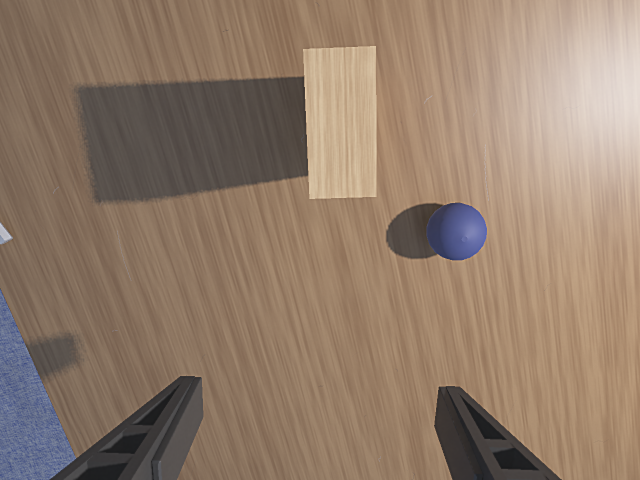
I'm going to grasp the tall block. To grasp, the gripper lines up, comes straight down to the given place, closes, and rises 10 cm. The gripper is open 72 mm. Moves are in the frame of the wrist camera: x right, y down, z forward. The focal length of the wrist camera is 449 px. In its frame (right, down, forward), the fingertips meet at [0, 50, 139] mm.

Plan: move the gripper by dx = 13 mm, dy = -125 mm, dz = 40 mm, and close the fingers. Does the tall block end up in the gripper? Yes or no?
Yes
